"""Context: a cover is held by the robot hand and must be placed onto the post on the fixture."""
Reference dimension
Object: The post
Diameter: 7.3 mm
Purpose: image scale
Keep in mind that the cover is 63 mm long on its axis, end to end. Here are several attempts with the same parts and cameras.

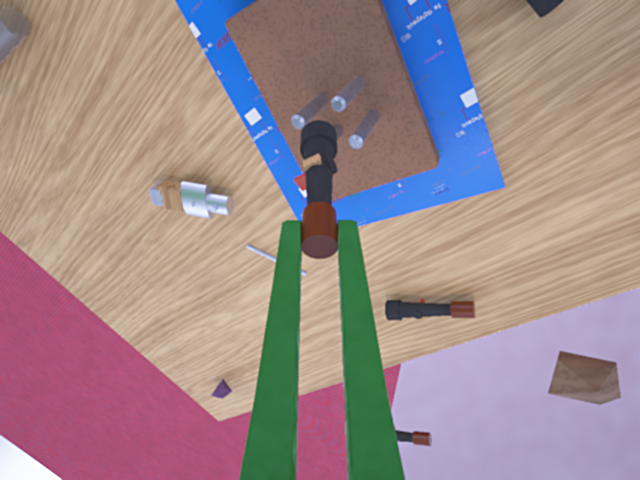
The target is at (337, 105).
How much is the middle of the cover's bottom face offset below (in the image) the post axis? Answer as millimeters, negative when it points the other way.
6

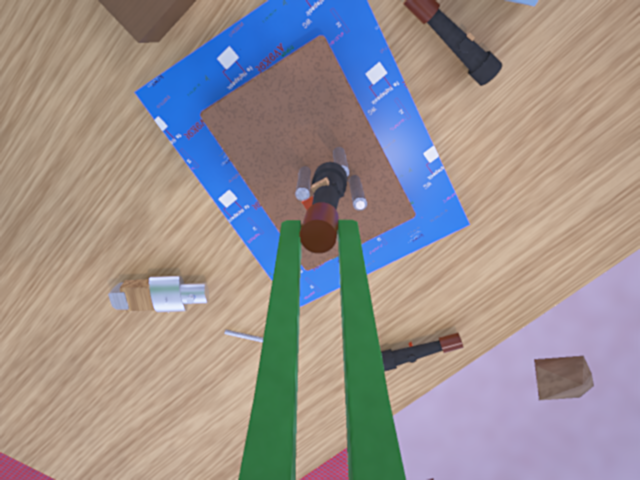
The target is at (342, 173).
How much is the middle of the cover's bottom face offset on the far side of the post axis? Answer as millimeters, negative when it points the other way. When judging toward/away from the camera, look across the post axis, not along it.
-5

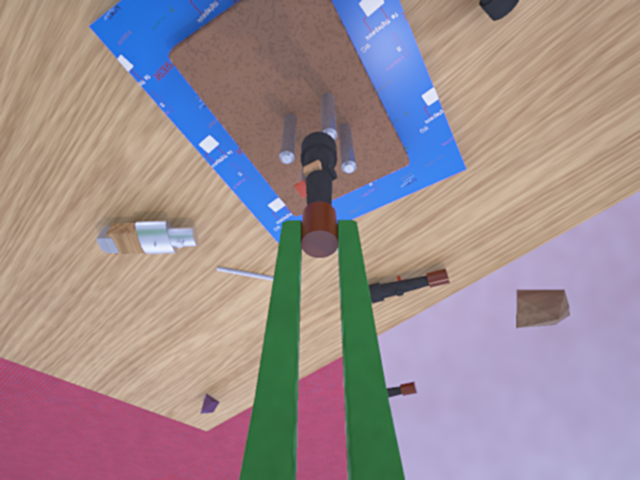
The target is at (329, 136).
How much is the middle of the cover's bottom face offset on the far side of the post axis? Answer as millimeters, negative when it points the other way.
-2

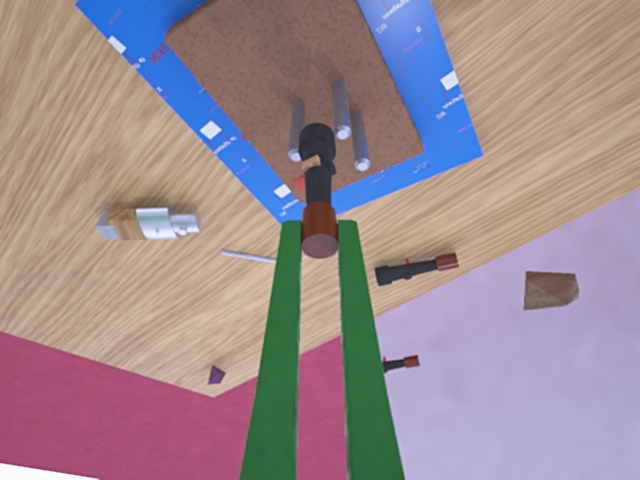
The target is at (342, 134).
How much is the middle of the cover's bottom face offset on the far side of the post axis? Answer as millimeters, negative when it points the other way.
1

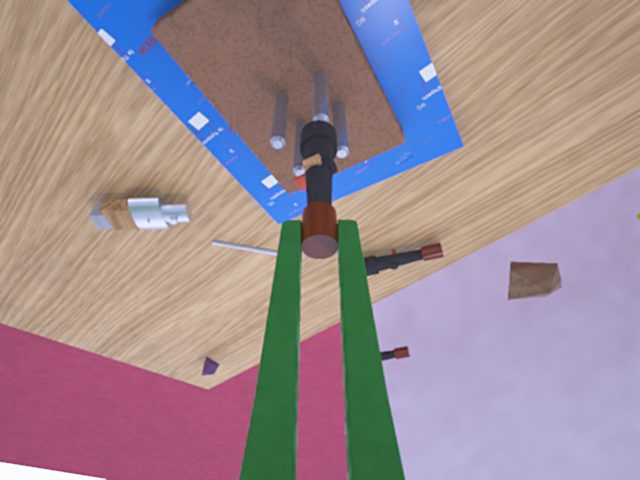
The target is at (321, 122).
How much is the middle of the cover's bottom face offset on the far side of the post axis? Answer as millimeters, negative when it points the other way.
-1

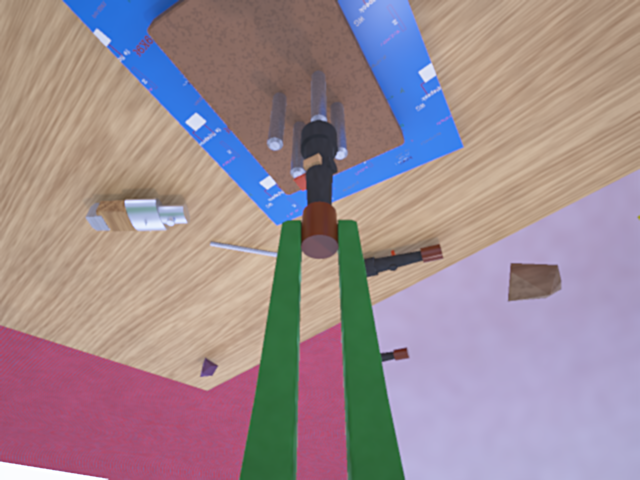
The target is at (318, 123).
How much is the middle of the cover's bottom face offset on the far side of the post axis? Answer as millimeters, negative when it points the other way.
0

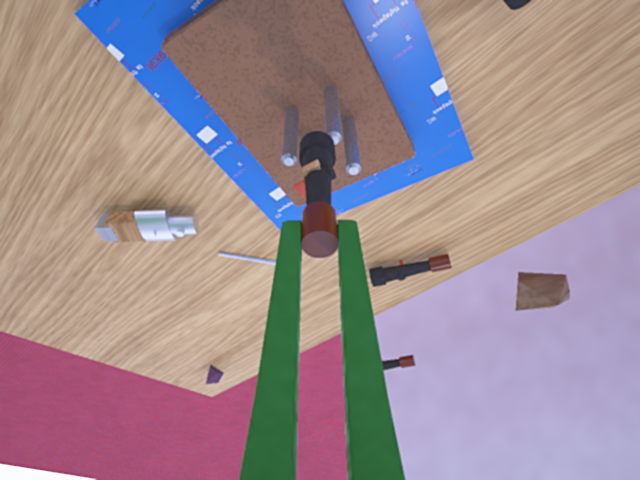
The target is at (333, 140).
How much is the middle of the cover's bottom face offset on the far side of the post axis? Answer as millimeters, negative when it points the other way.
0
